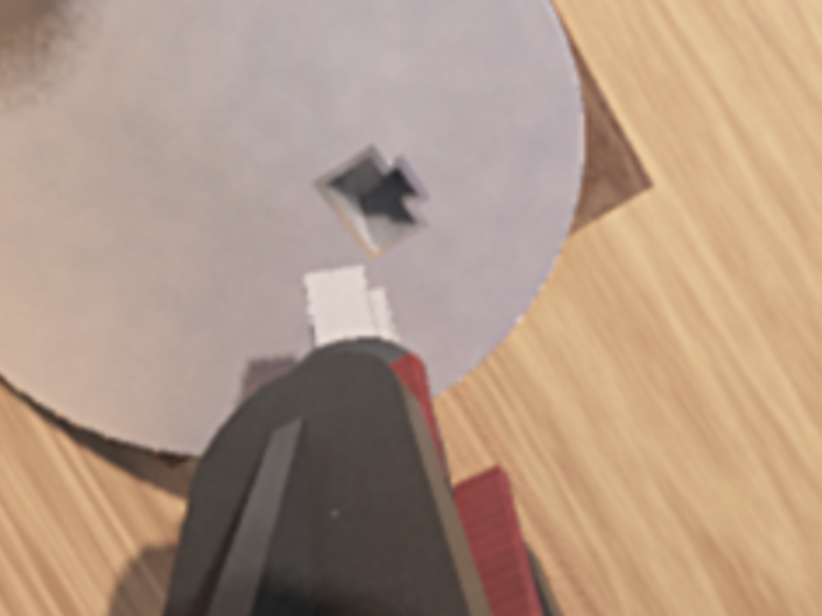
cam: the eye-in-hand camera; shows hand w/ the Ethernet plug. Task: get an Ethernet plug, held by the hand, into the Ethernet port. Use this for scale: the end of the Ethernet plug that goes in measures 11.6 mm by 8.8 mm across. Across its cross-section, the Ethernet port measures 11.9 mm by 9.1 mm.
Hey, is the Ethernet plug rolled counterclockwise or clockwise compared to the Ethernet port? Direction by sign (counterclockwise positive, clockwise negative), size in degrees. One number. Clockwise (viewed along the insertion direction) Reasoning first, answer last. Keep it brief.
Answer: Across its tip, its midline runs from (300, 316) to (375, 306)
Matched to the Ethernet port, that would run from (306, 330) to (370, 292)
So it's rolled about 27° clockwise
=> -27
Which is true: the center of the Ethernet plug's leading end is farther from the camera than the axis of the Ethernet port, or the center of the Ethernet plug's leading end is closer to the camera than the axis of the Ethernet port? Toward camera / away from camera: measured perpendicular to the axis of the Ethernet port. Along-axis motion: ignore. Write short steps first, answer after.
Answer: Tip at (337, 311), Ethernet port at (371, 204)
Gap along the axis ≈ 18.0 mm
Pushed straight in, it lands at (321, 236)
Its miss has a component of 18.7 px farther from the camera
Scale that way ≈ 6.82 px/mm
Offset = 18.7 / 6.82 = 2.7 mm
=> Farther
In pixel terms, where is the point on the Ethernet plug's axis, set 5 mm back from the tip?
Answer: (343, 335)
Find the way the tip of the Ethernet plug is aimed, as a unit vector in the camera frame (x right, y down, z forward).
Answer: [-0.10, -0.50, 0.86]
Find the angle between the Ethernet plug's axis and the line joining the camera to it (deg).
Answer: 33°
